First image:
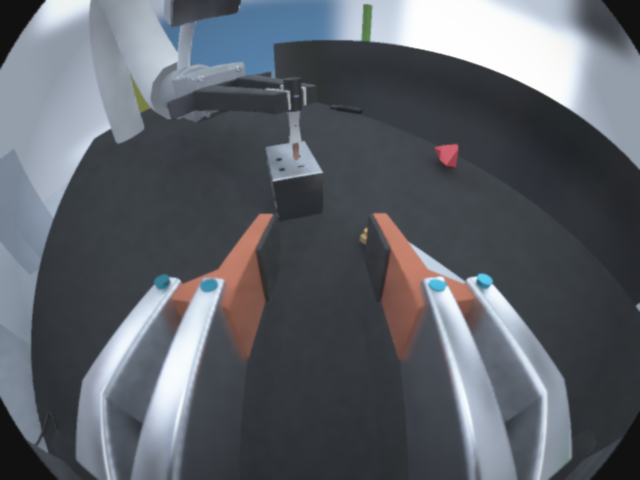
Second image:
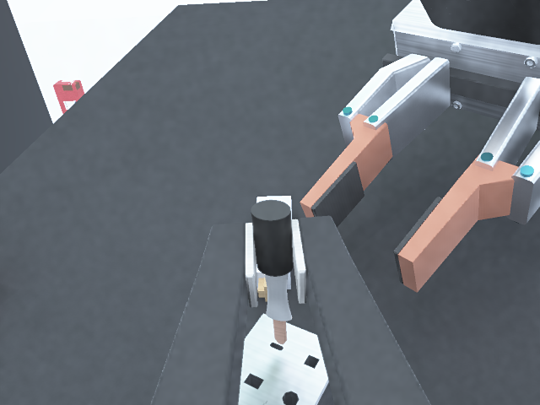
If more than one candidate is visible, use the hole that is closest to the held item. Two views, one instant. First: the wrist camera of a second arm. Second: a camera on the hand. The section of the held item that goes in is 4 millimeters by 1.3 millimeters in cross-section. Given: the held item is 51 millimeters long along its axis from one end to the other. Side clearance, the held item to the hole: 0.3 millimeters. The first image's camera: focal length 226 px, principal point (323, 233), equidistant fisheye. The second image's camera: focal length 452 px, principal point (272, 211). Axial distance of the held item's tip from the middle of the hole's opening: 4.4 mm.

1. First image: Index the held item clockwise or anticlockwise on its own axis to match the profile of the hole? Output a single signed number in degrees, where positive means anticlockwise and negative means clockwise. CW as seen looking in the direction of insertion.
-12

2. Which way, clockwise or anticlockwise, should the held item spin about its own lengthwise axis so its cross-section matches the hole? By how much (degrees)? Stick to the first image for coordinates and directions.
clockwise, 12°

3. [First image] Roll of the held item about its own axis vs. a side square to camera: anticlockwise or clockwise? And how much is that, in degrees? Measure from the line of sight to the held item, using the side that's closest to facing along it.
Hard to tell from this view: probably between 12° clockwise and 60° anticlockwise. I'd look again from closer, or from another side.

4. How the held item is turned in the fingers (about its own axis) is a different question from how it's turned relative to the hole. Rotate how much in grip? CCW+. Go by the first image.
+20°

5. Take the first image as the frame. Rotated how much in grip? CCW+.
-20°
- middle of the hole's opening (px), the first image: (301, 166)
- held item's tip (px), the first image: (296, 160)
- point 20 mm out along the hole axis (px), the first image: (299, 137)
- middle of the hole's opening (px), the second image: (276, 346)
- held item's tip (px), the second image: (281, 343)
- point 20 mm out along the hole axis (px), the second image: (272, 303)
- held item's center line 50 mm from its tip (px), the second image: (271, 213)
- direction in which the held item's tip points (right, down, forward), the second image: [0.06, 0.81, 0.59]
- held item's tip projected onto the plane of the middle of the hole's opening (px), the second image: (281, 352)
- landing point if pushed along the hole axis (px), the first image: (296, 166)
